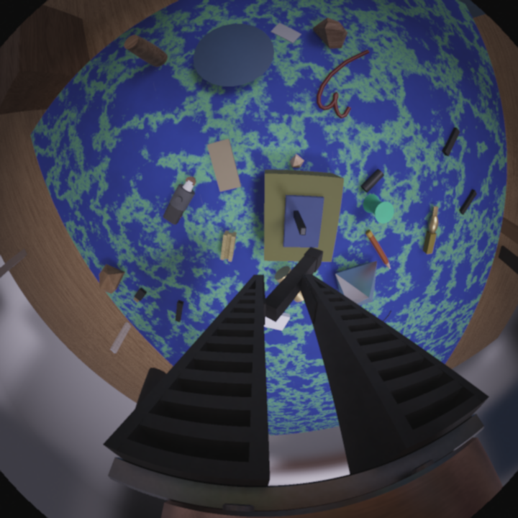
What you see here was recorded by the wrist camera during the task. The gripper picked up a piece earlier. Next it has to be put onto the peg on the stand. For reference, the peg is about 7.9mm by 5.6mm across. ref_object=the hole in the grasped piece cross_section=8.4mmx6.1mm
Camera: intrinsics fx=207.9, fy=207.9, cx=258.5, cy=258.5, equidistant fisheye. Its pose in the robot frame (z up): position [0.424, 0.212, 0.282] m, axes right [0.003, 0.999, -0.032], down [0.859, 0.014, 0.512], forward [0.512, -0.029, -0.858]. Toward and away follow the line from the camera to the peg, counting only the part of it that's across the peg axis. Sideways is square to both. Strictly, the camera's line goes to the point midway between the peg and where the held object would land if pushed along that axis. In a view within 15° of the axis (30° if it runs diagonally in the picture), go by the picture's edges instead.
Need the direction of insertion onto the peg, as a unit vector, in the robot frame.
[0.00, 0.00, -1.00]

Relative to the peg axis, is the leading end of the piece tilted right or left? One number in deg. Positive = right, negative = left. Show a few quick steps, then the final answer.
Leading end at (315, 255)
50 mm back along its center line: (277, 302)
If it were straight, that would be at (334, 306)
The difference has a component of 53.3 px left
At about 1.94 px/mm, that's 53.3 / 1.94 = 27.5 mm
Its tail end leans asin(27.5 / 50) = 33° that way, so its leading end points right
So: 33

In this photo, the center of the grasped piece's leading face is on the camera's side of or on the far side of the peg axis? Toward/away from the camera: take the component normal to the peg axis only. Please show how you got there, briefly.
Leading end at (315, 255), peg at (303, 231)
Gap along the axis ≈ 53.9 mm
Pushed straight on, it lands at (303, 226)
Its miss has a component of 4.4 px towards the camera
Scale that way ≈ 0.99 px/mm
Offset = 4.4 / 0.99 = 4.4 mm
So: camera's side

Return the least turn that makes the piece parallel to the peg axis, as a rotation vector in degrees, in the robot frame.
[-34, -6, 0]

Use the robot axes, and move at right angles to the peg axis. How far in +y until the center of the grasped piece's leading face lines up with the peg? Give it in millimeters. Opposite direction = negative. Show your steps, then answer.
Move right ≈ -2.2 mm, along [-0.44, 0.90, 0.00]
Move away from the camera ≈ 4.5 mm, along [0.90, 0.44, 0.00]
y: -2.2 × 0.9 + 4.5 × 0.44 = 0.0 mm
So: 0.0

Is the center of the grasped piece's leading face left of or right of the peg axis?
right

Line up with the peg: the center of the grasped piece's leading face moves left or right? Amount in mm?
2.2 mm left

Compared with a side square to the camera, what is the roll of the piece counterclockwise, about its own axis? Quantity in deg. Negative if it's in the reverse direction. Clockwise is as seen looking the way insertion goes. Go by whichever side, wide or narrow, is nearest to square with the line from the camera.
24
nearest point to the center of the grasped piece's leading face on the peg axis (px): (314, 262)
